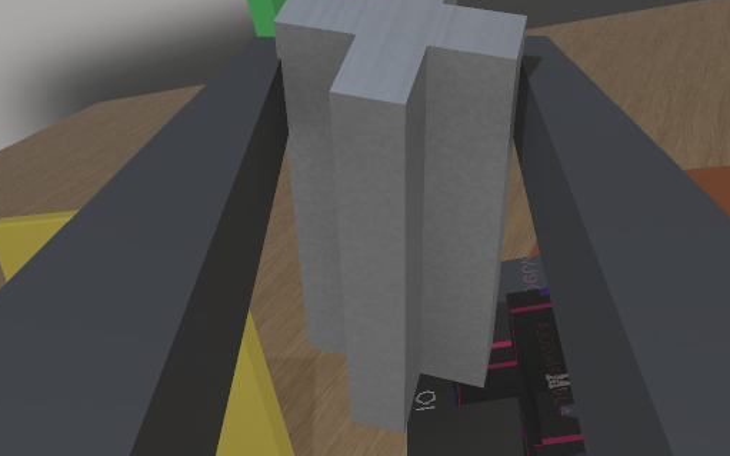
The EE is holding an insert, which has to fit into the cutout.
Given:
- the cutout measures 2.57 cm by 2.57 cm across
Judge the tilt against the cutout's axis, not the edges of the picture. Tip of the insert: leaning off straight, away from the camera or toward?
Away
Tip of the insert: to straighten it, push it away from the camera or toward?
Toward
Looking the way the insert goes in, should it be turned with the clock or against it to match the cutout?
Against it
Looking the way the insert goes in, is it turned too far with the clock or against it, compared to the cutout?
With it
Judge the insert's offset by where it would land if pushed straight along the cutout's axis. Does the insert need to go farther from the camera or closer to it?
Closer to the camera, by 7.8 mm.
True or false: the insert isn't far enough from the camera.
False
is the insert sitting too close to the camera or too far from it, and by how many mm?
too far from the camera, 7.8 mm
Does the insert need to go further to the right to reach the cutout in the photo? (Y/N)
Y
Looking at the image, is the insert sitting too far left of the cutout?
Yes
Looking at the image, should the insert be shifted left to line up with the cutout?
No
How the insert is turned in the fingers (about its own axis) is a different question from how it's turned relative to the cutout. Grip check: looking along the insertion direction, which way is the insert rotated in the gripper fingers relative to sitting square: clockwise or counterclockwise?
Clockwise
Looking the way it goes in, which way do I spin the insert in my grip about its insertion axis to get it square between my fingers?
Counterclockwise
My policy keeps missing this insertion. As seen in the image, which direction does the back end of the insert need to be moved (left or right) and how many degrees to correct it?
Left, 13.8 degrees
